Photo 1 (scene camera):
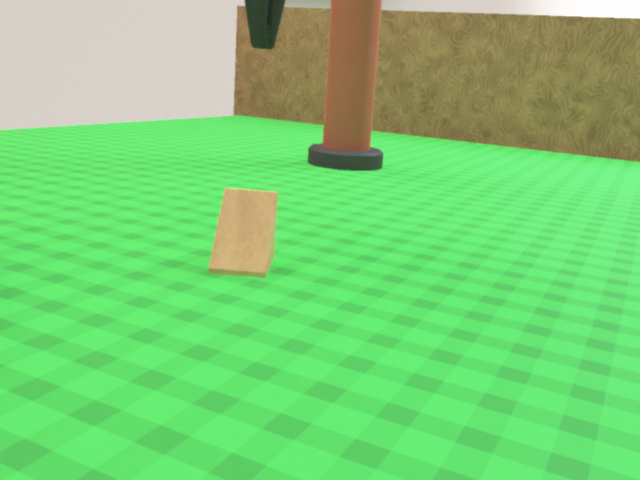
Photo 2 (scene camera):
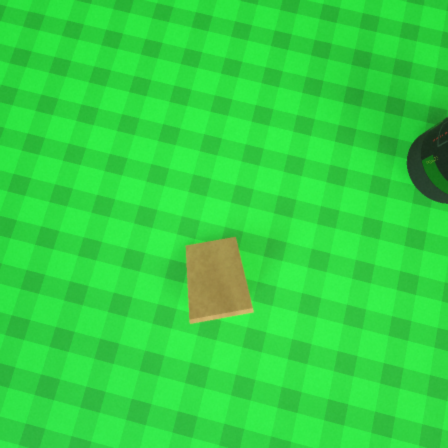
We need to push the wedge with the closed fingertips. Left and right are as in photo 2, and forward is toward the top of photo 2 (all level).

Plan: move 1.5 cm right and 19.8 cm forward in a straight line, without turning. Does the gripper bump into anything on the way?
No.
